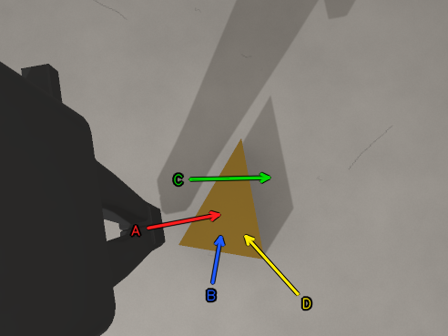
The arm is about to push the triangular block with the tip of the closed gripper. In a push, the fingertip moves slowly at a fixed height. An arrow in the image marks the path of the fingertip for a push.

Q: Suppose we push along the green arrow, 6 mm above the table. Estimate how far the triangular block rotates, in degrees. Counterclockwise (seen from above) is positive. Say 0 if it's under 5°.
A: -48
